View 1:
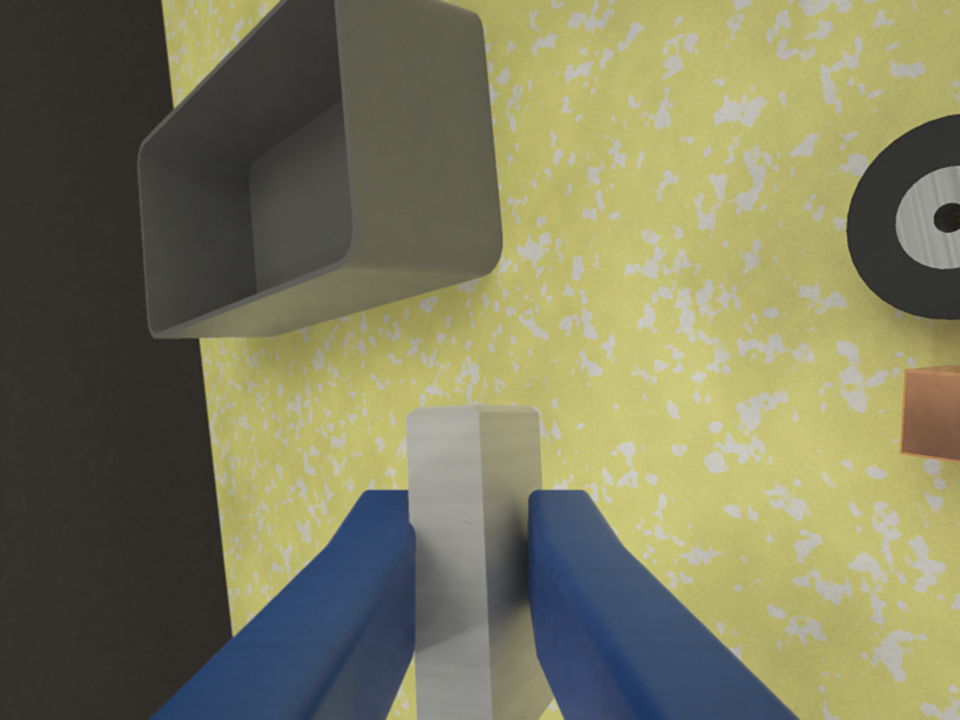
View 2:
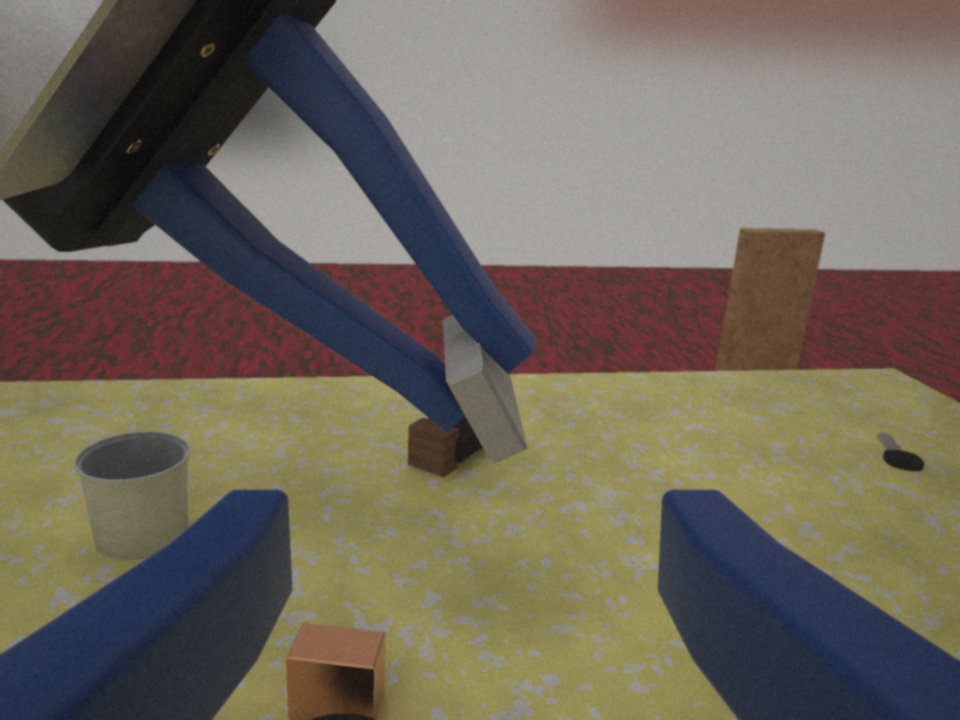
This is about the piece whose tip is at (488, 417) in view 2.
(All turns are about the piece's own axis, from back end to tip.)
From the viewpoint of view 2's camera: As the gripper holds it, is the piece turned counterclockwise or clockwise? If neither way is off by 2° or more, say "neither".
Clockwise
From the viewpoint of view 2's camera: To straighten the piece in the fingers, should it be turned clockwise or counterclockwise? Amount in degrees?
21° counterclockwise
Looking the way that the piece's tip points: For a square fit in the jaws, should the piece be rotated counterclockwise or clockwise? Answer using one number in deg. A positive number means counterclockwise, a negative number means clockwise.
-21
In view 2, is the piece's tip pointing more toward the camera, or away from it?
Toward
